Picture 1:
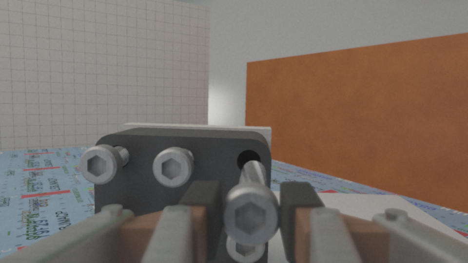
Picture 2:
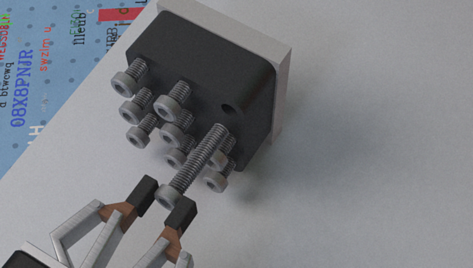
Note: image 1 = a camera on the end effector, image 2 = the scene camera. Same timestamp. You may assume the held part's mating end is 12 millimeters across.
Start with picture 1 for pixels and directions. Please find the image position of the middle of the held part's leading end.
(253, 171)
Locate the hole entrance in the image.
(248, 161)
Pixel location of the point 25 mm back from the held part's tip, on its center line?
(252, 184)
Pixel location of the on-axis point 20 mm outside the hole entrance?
(248, 169)
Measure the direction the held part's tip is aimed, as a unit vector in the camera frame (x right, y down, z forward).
[0.08, -0.10, 0.99]
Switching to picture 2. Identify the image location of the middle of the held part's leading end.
(221, 128)
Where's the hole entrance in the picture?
(229, 110)
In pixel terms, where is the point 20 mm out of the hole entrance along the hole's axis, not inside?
(213, 132)
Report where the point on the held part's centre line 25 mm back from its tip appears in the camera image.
(200, 156)
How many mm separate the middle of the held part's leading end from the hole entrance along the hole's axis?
13.6 mm
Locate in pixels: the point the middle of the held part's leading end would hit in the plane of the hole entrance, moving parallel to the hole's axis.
(232, 114)
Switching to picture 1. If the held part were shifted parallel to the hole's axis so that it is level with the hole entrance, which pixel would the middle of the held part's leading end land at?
(253, 166)
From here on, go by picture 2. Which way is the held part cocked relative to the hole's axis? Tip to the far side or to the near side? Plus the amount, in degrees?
0.0°
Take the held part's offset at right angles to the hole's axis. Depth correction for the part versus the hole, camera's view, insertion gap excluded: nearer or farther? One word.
nearer
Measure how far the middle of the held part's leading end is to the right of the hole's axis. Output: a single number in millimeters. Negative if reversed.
3.3
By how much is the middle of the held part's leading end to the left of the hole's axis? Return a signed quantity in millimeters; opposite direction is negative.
-3.3
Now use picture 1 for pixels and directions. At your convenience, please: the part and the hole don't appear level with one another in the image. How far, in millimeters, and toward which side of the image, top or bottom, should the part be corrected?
Toward the top, 2.4 mm
